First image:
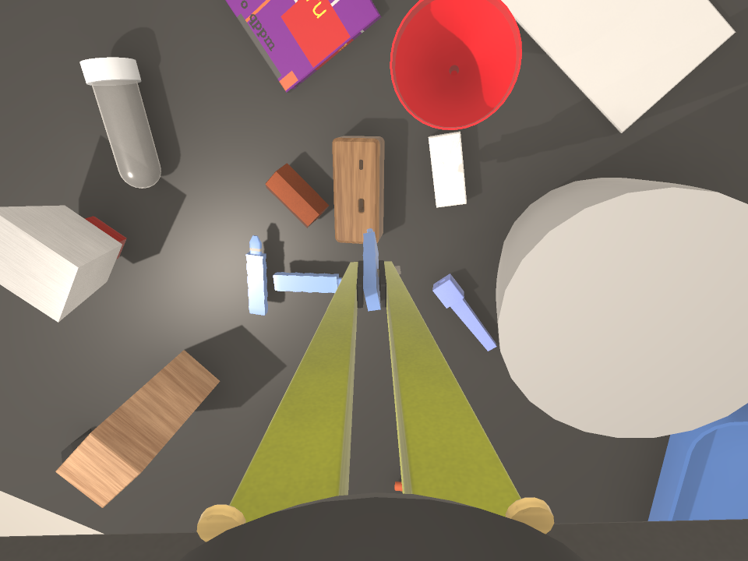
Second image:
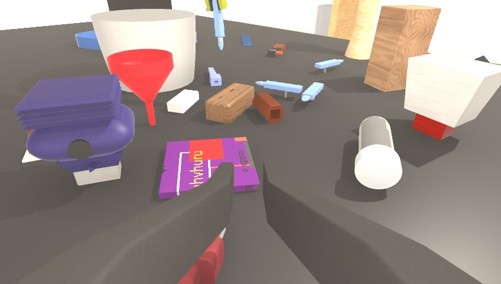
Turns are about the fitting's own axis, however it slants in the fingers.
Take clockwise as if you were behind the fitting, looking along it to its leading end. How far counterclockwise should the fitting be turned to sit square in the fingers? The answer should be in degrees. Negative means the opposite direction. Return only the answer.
-9
